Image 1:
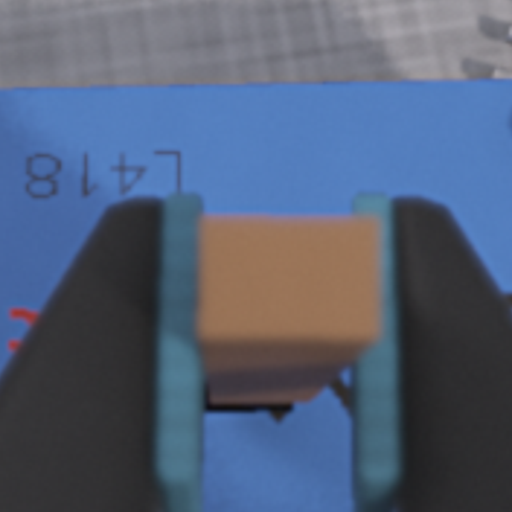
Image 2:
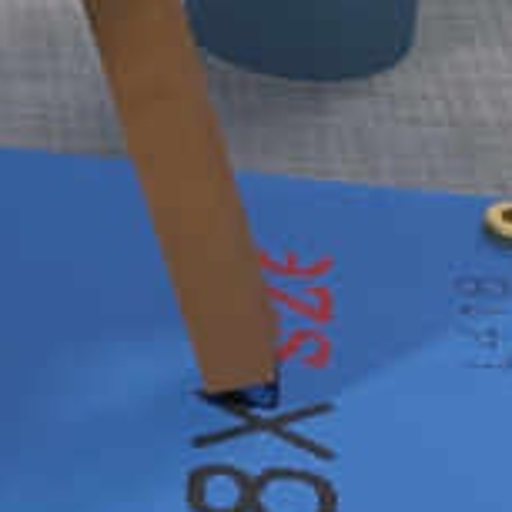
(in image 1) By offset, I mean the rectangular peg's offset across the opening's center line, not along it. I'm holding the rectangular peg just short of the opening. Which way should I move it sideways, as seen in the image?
Left.
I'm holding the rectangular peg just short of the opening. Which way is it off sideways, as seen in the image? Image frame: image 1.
Right.
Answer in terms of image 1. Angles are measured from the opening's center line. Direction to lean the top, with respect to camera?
Away from the camera.
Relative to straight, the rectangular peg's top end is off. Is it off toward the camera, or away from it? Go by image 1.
toward
